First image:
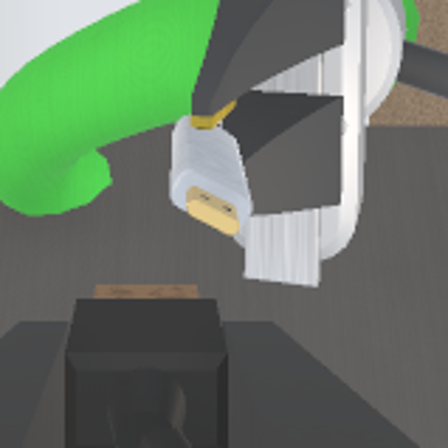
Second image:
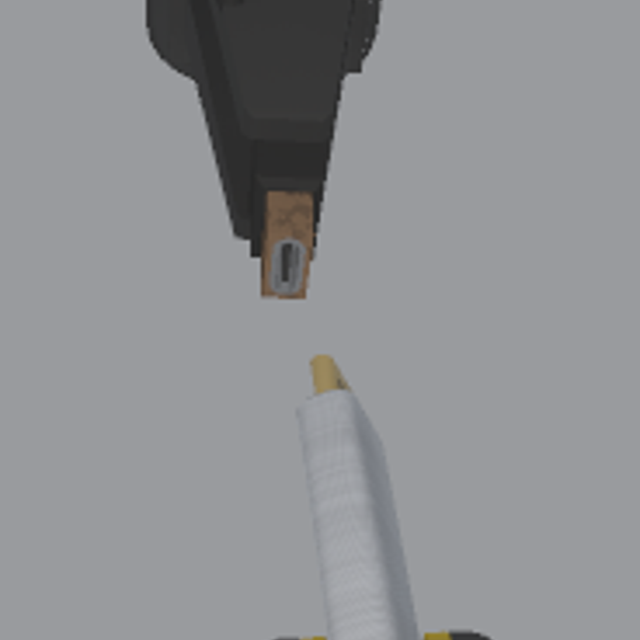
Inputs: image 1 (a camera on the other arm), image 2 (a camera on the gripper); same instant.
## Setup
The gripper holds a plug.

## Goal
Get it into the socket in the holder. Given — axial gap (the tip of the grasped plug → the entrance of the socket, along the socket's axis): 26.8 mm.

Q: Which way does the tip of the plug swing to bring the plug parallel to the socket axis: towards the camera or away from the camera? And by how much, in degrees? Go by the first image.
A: 5 degrees towards

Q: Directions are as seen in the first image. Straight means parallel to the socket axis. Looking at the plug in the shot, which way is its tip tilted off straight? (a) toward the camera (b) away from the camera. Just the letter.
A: b

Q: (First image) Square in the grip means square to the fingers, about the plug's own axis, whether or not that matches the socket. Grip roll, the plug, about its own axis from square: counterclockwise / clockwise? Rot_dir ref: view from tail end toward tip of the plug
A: counterclockwise

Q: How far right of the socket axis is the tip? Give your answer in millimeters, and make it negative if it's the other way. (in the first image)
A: 10.0

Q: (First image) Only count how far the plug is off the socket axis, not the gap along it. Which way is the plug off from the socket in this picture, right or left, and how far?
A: Right, 10.0 mm

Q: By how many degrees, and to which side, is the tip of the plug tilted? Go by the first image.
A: 3° to the left

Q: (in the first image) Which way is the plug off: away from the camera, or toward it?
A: toward

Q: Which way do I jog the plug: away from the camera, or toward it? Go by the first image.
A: away

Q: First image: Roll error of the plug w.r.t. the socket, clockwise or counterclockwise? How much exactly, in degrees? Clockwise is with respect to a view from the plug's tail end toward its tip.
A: 27 degrees counterclockwise

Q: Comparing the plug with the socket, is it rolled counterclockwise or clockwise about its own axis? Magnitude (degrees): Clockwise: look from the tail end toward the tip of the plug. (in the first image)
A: 27 degrees counterclockwise
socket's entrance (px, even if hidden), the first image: (146, 309)
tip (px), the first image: (213, 218)
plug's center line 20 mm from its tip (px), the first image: (208, 176)
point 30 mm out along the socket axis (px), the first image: (146, 237)
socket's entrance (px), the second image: (287, 267)
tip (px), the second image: (331, 377)
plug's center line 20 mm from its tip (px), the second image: (357, 526)
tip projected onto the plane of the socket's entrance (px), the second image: (322, 212)
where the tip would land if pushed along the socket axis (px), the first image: (230, 278)
